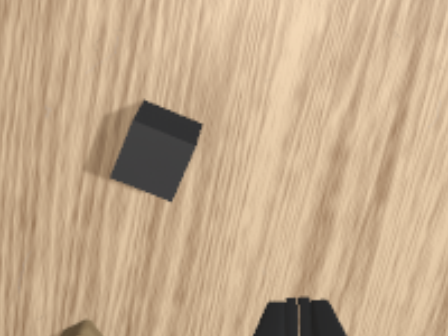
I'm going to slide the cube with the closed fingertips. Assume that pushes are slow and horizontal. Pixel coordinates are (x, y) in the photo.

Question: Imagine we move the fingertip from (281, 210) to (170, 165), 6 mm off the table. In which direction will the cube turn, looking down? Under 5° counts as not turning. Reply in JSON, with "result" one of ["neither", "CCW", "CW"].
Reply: {"result": "CW"}
